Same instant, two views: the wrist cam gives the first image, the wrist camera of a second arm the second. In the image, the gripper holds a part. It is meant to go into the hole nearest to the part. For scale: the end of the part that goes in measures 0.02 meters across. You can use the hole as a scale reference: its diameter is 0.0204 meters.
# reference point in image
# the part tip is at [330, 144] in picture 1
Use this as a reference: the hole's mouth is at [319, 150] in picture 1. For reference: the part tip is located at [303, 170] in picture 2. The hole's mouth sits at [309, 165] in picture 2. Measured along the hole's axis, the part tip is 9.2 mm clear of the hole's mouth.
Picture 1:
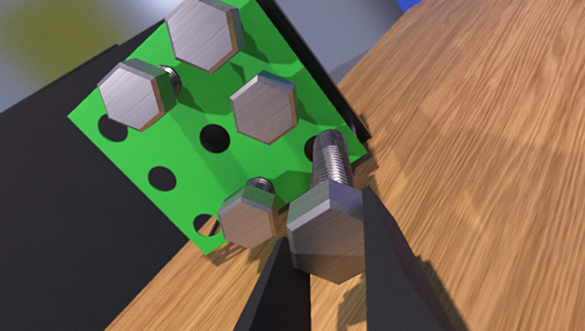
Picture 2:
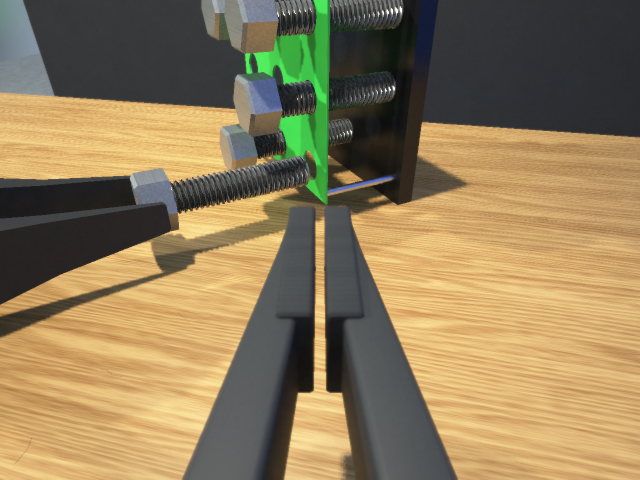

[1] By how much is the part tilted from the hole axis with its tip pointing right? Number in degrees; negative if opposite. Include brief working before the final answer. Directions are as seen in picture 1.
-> Tip at [330, 144]
50 mm back along its center line: [331, 180]
If it were straight, that would be at [330, 181]
The difference has a component of 1.2 px right
At about 2.13 px/mm, that's 1.2 / 2.13 = 0.6 mm
Its back end leans asin(0.6 / 50) = 1° that way, so its tip points left
=> -1
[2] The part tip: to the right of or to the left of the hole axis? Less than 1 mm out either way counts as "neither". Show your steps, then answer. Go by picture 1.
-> Tip at [330, 144], hole at [319, 150]
Gap along the axis ≈ 9.2 mm
Pushed straight in, it lands at [330, 138]
Its miss has a component of 10.2 px right
Scale that way ≈ 1.61 px/mm
Offset = 10.2 / 1.61 = 6.3 mm
=> right
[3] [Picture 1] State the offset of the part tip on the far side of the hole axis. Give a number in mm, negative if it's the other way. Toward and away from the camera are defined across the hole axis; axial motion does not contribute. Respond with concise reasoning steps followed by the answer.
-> Picture 1: tip at [330, 144], hole at [319, 150]
Picture 2: tip at [303, 170], hole at [309, 165]
Let g be the gap along the axis, d the offset away from picture 1's camera, and s the offset to the right in picture 1
s ≈ 6.3 mm
In picture 1 it looks -3.9 mm out along the axis: 0.37 g + 0.93 d - 0.03 s = -3.9
In picture 2 it looks 4.6 mm out along the axis: 0.92 g + 0.36 d - 0.18 s = 4.6
Solving: g = 9.2 mm, d = -7.7 mm
=> -7.7
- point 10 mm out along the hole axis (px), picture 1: [319, 156]
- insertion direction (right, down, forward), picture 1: [0.09, -0.41, 0.91]
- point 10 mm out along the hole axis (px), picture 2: [296, 168]
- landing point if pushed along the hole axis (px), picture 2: [316, 167]
